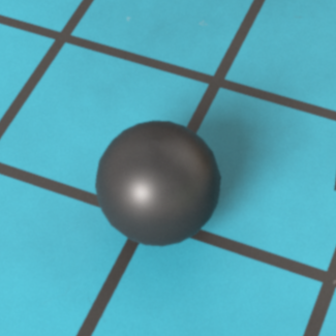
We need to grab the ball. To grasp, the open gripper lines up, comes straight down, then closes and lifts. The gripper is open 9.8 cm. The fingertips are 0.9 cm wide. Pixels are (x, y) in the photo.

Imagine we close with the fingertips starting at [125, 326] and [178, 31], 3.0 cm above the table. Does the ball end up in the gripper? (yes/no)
no
